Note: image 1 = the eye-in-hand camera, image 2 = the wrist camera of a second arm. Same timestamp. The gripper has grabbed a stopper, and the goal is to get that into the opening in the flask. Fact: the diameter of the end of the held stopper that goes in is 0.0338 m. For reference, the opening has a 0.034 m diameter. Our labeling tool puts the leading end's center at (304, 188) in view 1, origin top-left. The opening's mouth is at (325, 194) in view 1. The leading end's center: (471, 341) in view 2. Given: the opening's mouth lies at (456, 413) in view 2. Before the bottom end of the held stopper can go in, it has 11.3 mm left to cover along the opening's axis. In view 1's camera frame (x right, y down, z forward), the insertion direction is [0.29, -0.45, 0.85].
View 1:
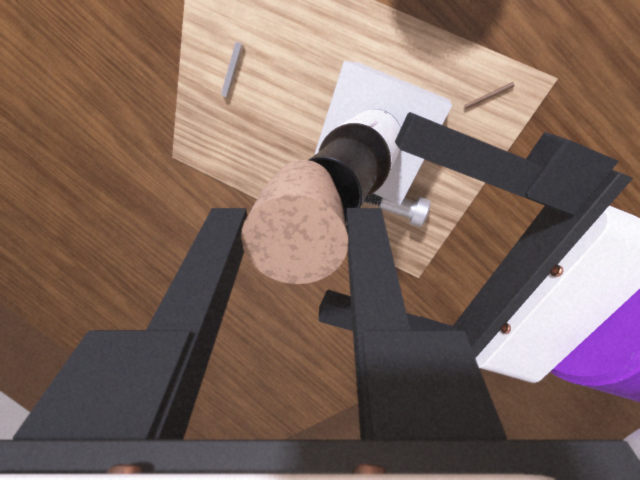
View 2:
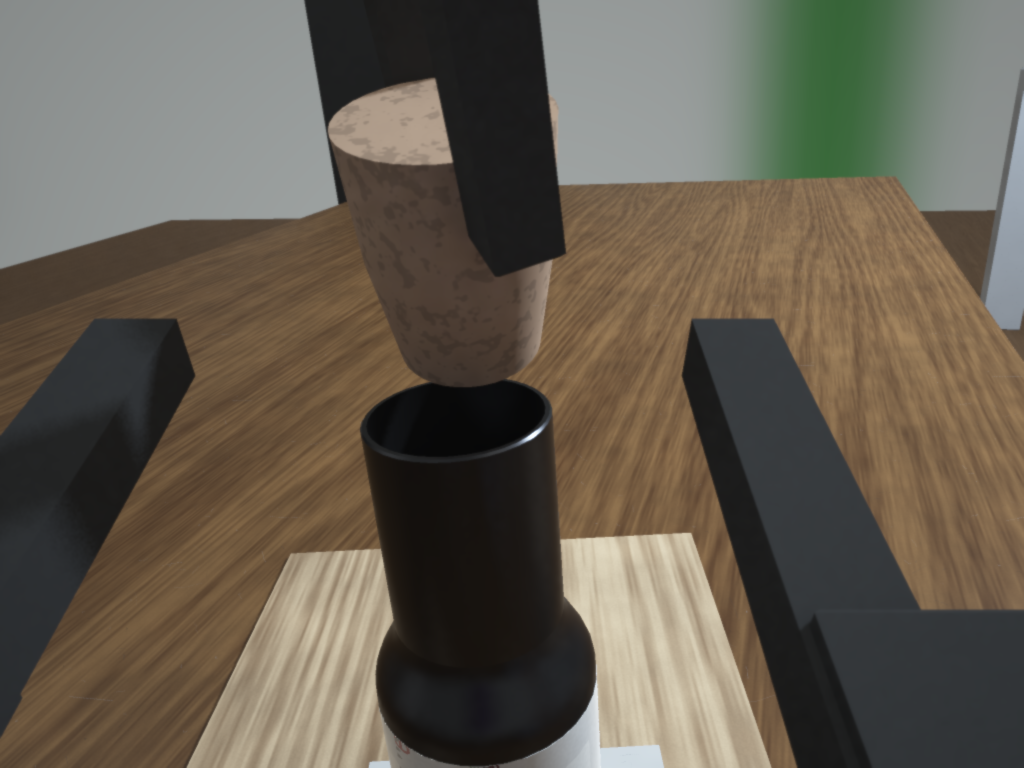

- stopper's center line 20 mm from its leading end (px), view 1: (300, 209)
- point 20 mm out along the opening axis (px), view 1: (311, 209)
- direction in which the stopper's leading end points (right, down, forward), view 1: [0.00, -0.55, 0.84]
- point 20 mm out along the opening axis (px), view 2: (444, 313)
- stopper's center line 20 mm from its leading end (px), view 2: (460, 251)
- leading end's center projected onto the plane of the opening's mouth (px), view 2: (476, 394)
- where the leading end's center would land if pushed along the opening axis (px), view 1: (312, 181)

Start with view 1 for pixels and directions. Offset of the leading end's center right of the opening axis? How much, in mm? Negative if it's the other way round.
-6.6

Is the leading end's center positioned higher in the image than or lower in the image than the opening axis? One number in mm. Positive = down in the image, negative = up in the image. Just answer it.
-6.1

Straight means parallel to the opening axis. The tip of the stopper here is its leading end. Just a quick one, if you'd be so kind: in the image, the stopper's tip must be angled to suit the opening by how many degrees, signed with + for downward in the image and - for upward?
+5.0°

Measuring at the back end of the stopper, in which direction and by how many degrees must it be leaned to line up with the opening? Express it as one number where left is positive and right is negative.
+16.6°

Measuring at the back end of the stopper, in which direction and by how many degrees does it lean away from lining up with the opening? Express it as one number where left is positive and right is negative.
-16.6°

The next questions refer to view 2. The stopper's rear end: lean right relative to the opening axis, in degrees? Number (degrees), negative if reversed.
-1.0
